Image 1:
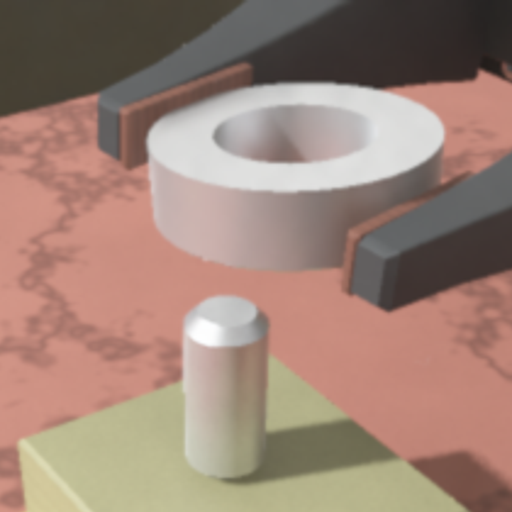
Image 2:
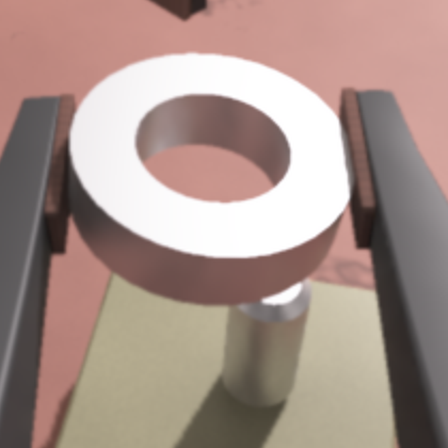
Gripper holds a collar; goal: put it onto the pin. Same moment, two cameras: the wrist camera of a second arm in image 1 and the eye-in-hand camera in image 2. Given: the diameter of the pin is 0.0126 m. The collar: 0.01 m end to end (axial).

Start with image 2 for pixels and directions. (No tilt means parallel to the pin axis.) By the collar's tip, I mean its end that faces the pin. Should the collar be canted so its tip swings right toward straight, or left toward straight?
Right
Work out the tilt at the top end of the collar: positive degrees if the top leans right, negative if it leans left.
+5°
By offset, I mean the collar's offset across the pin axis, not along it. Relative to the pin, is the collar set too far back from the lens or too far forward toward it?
Too far forward toward the lens, 2.5 mm.
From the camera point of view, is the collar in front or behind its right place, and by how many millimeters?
In front, 2.5 mm
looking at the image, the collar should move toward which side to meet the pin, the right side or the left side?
the right side
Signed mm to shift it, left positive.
-11.0 mm
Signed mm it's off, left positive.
11.0 mm
